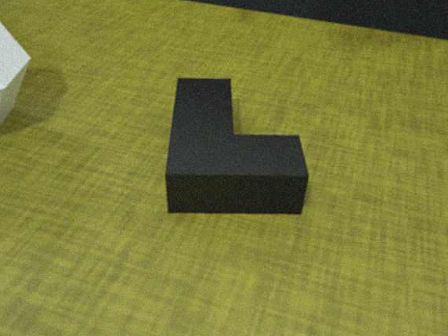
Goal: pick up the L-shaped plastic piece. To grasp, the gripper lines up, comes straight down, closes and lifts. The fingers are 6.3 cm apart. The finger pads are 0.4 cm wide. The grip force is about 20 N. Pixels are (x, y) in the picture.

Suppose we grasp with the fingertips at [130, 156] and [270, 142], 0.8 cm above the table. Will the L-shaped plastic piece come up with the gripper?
Yes
